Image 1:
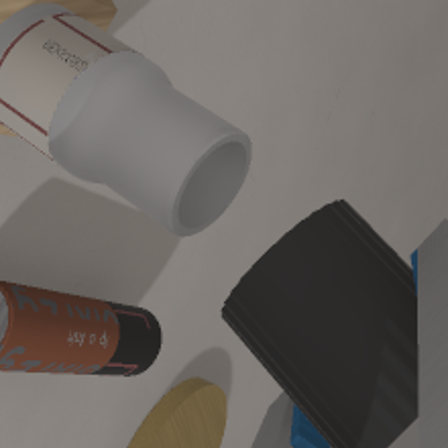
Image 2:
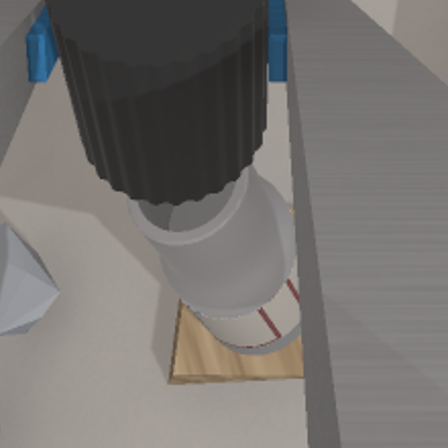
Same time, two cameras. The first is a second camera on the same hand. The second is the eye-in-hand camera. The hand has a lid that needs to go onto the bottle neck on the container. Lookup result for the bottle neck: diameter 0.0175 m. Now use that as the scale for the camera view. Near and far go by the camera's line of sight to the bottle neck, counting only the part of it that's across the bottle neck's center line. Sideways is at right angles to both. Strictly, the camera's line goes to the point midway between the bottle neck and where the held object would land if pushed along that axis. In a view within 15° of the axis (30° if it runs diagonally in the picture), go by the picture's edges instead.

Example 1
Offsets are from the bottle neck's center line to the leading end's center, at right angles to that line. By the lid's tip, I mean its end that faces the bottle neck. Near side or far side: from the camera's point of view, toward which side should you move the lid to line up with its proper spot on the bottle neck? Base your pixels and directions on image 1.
Near side
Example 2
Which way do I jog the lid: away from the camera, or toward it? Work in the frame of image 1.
toward
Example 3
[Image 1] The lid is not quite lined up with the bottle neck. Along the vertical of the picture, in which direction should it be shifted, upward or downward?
Upward
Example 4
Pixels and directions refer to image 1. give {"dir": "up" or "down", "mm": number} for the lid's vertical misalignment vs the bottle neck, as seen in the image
{"dir": "down", "mm": 2.8}
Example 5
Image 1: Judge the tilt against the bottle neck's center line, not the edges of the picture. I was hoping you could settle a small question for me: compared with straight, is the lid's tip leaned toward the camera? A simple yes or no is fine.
Yes
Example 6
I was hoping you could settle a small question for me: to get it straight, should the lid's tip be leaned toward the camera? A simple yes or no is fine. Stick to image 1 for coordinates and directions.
No
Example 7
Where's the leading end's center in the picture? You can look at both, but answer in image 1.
[286, 259]
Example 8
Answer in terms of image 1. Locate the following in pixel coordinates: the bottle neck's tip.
[213, 185]
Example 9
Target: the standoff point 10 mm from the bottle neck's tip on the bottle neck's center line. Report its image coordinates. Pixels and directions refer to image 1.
[267, 221]
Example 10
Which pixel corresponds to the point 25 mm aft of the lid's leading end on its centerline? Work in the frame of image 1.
[414, 400]
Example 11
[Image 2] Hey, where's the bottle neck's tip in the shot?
[186, 178]
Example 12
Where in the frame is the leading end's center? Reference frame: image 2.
[174, 116]
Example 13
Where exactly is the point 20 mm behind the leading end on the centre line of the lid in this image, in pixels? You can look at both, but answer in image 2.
[162, 13]
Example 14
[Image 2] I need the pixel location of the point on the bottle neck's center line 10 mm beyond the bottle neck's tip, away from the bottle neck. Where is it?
[162, 143]
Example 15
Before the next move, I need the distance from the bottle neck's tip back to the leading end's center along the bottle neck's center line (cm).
1.48 cm
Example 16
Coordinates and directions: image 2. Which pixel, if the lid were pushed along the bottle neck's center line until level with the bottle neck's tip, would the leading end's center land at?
[208, 171]
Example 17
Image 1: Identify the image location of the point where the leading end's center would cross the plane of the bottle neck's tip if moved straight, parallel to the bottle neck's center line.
[206, 204]
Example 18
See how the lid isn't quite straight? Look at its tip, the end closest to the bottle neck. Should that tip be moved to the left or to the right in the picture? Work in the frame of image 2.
Right
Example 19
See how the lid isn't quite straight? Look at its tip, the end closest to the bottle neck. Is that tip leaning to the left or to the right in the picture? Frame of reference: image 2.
Left
